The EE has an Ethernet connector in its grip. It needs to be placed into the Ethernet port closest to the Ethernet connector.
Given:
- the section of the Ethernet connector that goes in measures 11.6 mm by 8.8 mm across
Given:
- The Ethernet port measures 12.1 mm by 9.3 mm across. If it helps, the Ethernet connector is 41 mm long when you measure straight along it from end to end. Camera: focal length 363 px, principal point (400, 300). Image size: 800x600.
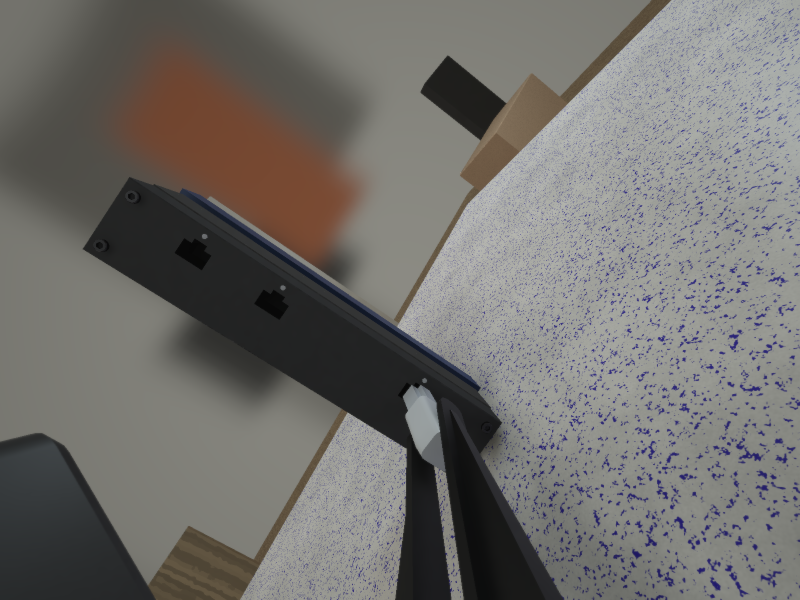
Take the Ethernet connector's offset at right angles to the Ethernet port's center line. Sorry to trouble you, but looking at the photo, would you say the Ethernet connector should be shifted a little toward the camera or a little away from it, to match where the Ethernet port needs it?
toward

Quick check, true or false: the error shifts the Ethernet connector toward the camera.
False

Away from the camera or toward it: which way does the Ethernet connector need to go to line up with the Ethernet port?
toward

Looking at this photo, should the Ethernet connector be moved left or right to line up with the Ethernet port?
It should be moved left.

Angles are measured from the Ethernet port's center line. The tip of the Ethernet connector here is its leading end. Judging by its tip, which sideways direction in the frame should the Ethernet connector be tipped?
Right

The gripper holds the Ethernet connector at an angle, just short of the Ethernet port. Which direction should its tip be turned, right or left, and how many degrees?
Right, 2 degrees

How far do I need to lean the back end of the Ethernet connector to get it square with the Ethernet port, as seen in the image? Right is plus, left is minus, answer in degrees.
-2°

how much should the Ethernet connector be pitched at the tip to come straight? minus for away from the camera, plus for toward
-5°
